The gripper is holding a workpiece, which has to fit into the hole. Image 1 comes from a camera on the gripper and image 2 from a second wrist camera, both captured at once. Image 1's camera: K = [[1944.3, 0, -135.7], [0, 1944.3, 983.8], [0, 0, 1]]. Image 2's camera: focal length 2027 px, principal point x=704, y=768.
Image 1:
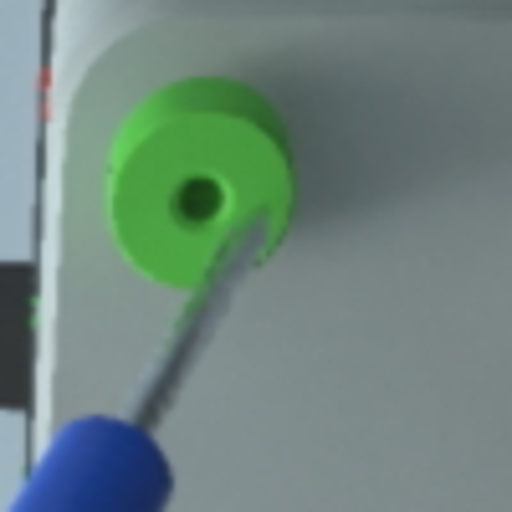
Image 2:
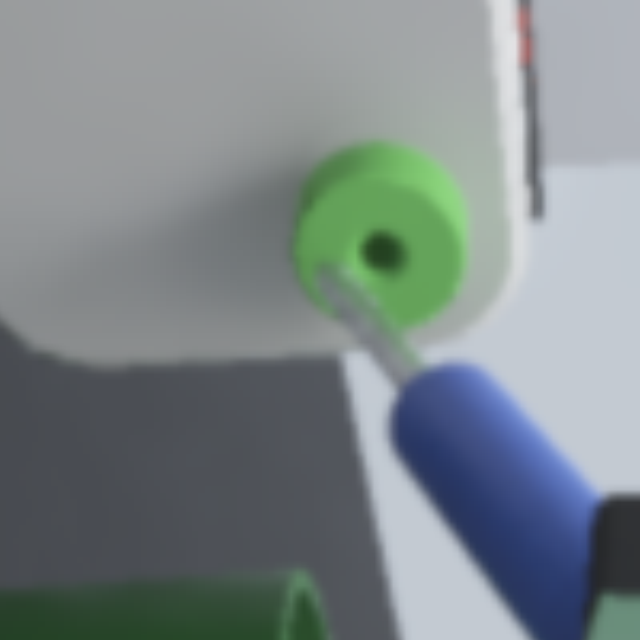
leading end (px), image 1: x=266, y=204
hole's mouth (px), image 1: x=201, y=203
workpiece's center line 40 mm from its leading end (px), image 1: x=116, y=462
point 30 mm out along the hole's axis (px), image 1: x=212, y=361
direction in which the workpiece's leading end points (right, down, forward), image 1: [0.41, -0.72, 0.56]
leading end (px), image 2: x=319, y=262
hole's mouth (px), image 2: x=379, y=257
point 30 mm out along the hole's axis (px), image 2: x=366, y=420
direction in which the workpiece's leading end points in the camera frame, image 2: [-0.40, -0.50, 0.77]
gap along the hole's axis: 0.02 cm
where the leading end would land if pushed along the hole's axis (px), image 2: x=319, y=261
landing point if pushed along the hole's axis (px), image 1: x=266, y=203

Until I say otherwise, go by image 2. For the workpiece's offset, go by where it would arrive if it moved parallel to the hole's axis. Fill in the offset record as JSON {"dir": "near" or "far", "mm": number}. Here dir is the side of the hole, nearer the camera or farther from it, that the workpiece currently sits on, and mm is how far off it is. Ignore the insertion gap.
{"dir": "far", "mm": 1.4}

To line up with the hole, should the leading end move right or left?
right

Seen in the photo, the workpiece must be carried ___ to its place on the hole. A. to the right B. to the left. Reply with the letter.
A

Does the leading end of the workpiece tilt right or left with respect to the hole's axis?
left

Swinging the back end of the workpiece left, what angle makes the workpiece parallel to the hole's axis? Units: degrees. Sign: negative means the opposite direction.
17

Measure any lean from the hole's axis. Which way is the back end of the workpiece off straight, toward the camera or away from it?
Toward the camera, by 11°.

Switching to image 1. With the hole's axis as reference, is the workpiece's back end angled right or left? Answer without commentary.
left

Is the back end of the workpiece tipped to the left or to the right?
left
